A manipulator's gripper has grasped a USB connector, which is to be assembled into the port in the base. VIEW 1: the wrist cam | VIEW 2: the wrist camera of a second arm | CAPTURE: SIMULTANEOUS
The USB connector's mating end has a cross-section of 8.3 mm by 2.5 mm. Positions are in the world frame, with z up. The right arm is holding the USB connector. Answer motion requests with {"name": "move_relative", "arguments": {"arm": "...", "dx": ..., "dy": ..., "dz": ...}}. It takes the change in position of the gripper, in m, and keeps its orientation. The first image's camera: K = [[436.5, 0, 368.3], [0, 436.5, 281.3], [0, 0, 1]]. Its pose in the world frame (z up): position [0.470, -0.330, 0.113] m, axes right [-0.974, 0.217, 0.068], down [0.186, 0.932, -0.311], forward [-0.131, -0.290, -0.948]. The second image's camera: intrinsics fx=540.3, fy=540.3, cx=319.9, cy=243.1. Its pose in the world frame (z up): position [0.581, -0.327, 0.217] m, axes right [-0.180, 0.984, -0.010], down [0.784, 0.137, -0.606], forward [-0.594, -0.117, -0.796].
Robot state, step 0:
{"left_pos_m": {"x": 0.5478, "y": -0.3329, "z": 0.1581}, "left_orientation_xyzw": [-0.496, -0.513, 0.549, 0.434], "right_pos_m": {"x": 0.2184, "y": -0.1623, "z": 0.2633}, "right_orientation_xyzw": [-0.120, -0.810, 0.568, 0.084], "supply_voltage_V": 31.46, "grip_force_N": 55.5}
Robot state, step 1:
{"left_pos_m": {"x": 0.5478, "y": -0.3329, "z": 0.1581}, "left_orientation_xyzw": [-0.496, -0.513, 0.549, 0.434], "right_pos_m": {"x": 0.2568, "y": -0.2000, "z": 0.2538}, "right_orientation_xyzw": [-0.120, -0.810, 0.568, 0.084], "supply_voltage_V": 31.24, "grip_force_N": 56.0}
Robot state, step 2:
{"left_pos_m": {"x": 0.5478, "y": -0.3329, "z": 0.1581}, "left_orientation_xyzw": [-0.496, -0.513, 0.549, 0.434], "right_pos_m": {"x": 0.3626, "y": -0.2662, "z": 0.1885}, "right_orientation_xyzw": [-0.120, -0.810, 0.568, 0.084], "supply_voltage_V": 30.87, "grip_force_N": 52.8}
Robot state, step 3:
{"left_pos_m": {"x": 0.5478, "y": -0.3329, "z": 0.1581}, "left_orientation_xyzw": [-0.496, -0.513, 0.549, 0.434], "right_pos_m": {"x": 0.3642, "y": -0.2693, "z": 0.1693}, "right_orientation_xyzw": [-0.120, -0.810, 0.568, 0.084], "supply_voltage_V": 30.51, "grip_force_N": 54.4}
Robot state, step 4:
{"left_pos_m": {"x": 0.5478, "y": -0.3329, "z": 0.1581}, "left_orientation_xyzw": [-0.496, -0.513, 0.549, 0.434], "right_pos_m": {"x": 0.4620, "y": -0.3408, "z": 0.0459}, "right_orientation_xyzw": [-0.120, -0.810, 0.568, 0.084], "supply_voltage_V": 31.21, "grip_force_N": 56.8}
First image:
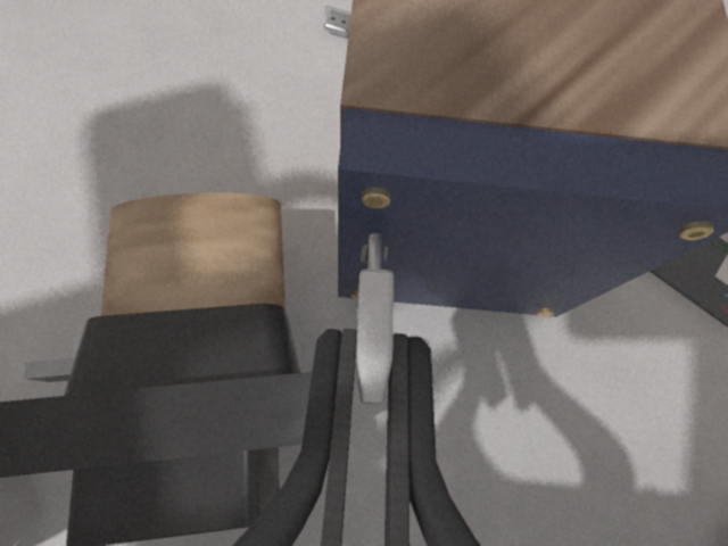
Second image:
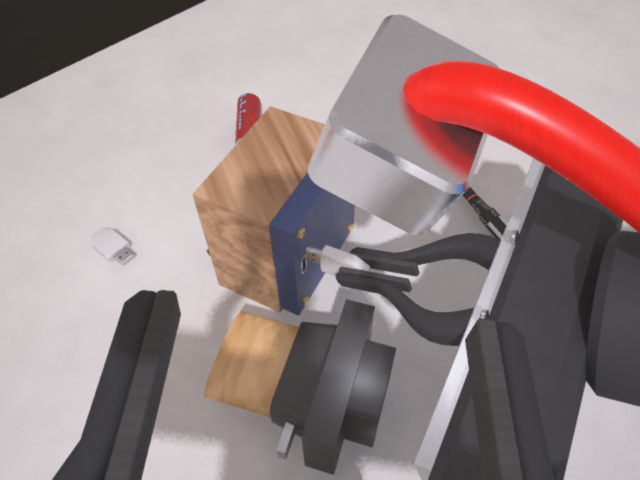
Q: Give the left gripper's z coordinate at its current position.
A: 0.1581
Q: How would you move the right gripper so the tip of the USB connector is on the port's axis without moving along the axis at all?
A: {"name": "move_relative", "arguments": {"arm": "right", "dx": -0.0003, "dy": 0.0001, "dz": -0.0102}}
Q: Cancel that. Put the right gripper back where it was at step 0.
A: {"name": "move_relative", "arguments": {"arm": "right", "dx": -0.2436, "dy": 0.1785, "dz": 0.2174}}
